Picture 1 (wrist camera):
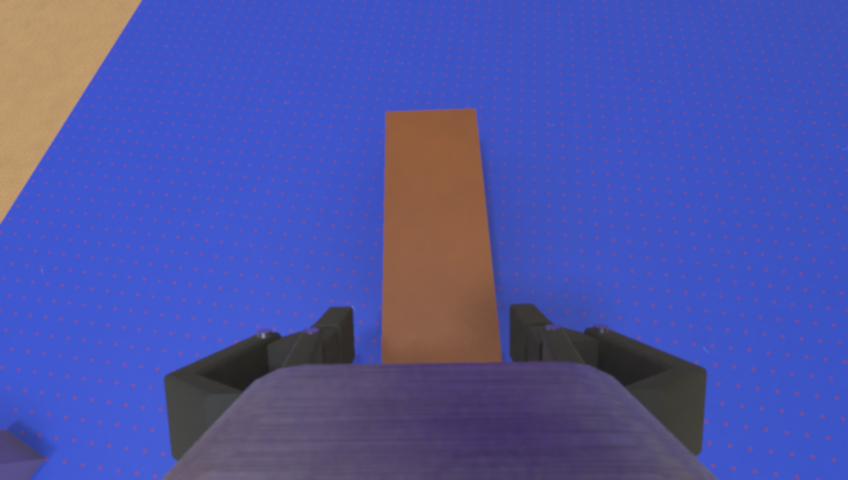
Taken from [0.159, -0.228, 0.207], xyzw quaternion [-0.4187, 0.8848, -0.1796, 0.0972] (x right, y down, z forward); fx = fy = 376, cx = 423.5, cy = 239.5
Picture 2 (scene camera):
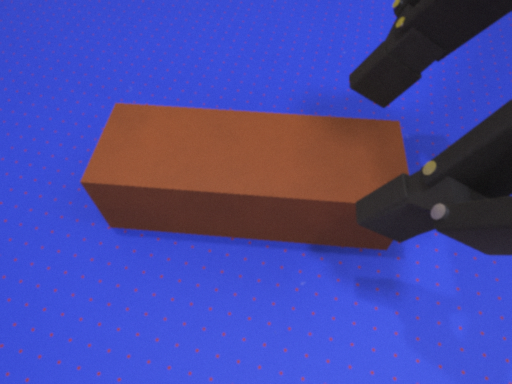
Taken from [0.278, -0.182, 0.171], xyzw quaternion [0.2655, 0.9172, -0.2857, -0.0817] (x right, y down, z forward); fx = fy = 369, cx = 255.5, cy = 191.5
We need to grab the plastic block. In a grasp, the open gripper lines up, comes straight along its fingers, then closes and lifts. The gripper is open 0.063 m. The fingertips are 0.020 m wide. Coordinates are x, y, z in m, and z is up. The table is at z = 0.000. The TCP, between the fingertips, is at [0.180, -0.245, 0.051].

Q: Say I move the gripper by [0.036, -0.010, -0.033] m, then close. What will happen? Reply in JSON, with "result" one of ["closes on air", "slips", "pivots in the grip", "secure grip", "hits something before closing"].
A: {"result": "hits something before closing"}

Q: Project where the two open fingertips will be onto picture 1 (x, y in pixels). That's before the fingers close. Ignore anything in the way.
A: [342, 277] and [462, 275]

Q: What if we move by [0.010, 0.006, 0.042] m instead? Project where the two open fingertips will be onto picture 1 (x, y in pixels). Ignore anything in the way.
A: [294, 298] and [498, 294]

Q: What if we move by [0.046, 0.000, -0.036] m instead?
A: [317, 276] and [435, 274]
